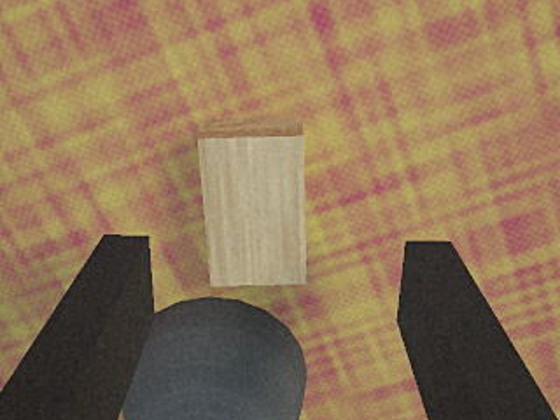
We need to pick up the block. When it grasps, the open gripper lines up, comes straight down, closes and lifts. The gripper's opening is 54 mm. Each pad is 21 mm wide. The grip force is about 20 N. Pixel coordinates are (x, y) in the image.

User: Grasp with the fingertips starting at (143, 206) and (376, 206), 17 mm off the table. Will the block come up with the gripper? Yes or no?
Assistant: No
